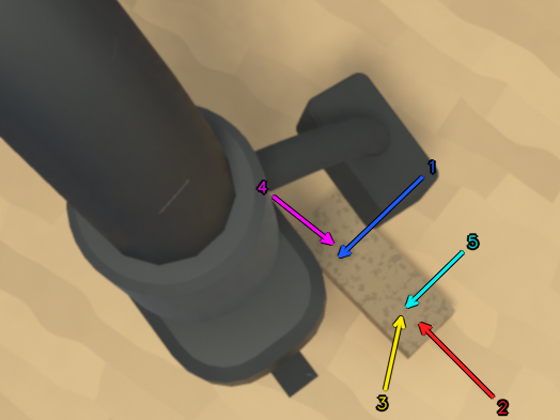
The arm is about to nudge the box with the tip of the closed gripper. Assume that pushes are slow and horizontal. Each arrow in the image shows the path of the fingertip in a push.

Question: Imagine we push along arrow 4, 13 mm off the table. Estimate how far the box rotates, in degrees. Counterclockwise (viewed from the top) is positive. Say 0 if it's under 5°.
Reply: 0
